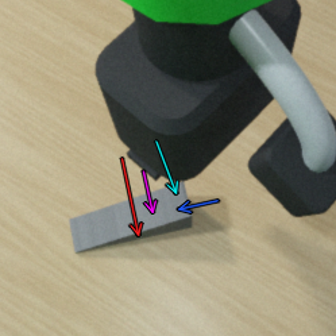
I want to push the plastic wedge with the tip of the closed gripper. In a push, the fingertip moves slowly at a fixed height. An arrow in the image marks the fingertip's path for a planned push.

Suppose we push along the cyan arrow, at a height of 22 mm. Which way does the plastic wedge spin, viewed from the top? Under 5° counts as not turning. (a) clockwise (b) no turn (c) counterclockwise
a
